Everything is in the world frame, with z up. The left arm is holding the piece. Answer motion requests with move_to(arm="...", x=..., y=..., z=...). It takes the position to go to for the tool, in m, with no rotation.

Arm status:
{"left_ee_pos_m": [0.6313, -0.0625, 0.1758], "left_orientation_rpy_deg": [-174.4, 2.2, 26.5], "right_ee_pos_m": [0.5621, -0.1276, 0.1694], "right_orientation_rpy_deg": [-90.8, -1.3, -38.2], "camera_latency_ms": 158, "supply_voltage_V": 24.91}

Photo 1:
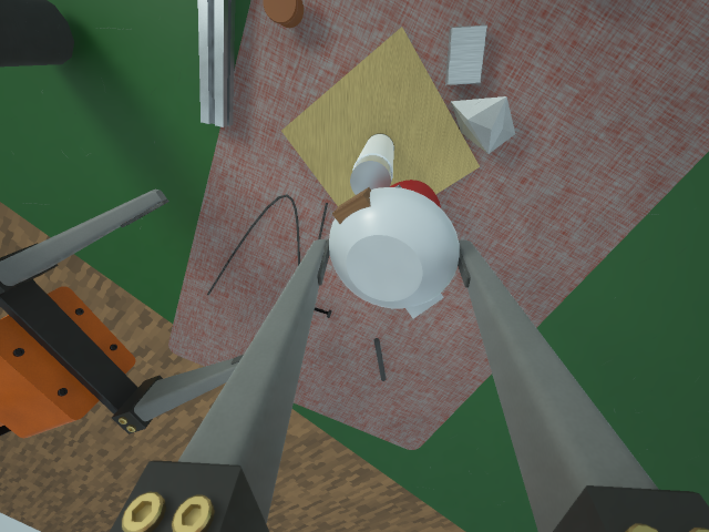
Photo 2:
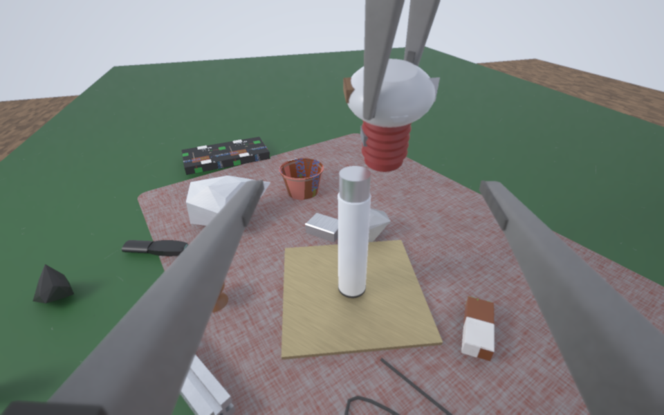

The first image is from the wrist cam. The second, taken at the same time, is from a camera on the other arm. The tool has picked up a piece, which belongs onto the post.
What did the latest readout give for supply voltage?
24.91 V
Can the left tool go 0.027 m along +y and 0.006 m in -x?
move_to(arm="left", x=0.6253, y=-0.0355, z=0.1758)
